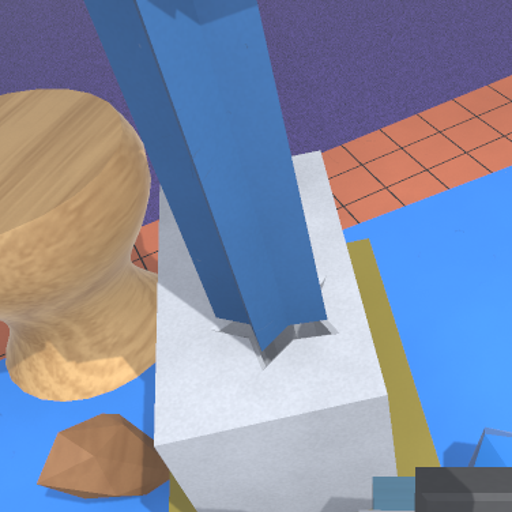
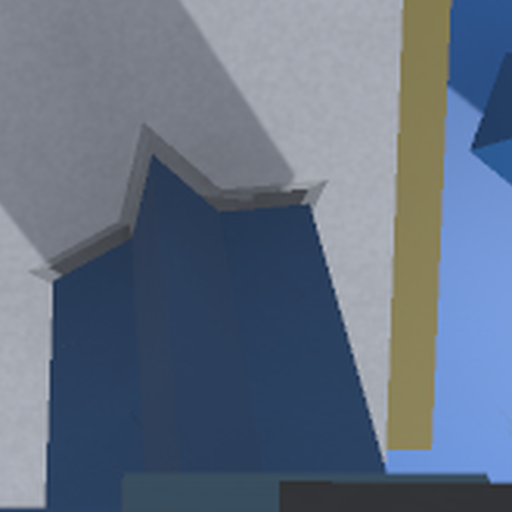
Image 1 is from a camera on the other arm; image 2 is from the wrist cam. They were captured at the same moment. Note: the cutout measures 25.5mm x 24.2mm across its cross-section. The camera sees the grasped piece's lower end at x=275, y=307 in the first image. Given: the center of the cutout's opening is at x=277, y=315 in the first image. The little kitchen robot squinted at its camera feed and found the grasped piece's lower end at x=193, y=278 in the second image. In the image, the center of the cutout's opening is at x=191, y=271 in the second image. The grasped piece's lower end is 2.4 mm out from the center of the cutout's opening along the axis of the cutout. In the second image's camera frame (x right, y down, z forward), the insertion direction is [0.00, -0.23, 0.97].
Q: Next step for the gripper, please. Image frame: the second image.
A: It's lined up and straight, so guide it straight in.

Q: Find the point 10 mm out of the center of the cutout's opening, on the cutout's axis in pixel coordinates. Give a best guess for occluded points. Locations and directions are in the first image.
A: x=268, y=283

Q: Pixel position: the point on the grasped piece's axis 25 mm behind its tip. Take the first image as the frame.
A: x=247, y=217

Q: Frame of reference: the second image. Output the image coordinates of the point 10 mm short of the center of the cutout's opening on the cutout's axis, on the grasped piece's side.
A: x=197, y=311

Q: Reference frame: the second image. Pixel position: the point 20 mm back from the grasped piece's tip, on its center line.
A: x=204, y=364

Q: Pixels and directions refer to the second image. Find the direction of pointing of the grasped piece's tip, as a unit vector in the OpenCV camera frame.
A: [0.01, -0.23, 0.97]

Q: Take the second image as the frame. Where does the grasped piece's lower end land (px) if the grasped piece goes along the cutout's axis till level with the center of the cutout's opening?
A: x=192, y=269

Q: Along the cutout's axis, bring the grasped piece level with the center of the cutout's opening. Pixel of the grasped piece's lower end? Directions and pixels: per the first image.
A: x=277, y=314
